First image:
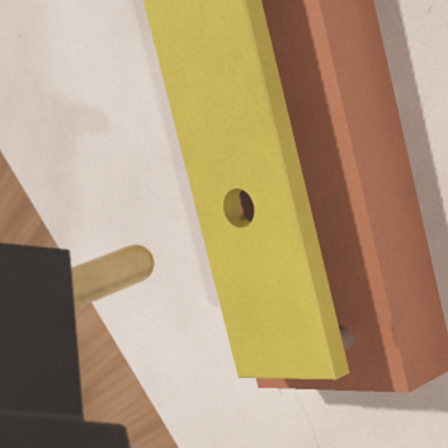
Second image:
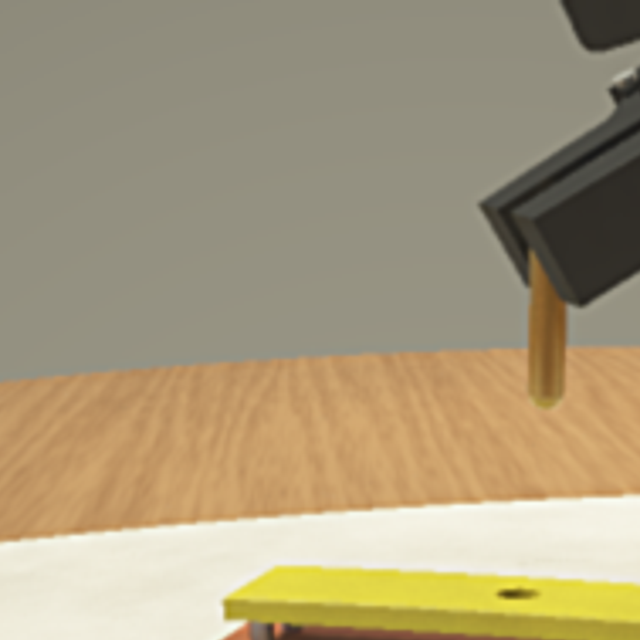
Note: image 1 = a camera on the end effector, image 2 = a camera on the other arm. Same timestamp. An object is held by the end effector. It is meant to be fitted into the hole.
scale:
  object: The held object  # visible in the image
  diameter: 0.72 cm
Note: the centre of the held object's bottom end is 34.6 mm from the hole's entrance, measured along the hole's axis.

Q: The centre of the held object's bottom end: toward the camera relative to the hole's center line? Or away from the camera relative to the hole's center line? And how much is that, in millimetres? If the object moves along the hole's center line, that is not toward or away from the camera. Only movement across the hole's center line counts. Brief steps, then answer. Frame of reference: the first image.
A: The first image: tip at (149, 257), hole at (238, 208)
The second image: tip at (545, 409), hole at (518, 593)
Let g be the gap along the axis, d the offset away from the first image's camera, and s the offset downward in the first image
s ≈ 4.0 mm
In the first image it looks 17.3 mm out along the axis: 0.69 g + 0.73 d - 0.01 s = 17.3
In the second image it looks 35.5 mm out along the axis: 0.97 g - 0.25 d - 0.05 s = 35.5
Solving: g = 34.5 mm, d = -8.9 mm
Final answer: toward, 8.9 mm

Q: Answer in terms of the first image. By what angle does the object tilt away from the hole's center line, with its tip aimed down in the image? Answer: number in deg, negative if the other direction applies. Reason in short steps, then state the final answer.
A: Tip at (149, 257)
10 mm back along its center line: (106, 275)
If it were straight, that would be at (107, 271)
The difference has a component of 2.9 px down in the image
At about 5.59 px/mm, that's 2.9 / 5.59 = 0.5 mm
Its tail end leans asin(0.5 / 10) = 3° that way, so its tip points up in the image
Final answer: -3

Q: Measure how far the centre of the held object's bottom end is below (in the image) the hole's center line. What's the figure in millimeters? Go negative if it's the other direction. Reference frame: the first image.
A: 4.0

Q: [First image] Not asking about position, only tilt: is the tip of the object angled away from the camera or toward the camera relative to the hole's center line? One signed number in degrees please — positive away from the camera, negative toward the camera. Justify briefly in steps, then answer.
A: If it were straight, the object would be seen about 50° from end-on
It's seen about 55° from end-on
Its tail end leans 55 - 50 = 5° away from the camera, so its tip points toward the camera
Final answer: -5
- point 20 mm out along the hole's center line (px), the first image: (170, 229)
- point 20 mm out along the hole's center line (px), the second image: (517, 492)
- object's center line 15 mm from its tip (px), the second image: (547, 333)
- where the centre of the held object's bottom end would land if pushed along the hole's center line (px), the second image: (547, 583)
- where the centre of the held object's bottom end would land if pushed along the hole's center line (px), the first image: (275, 216)
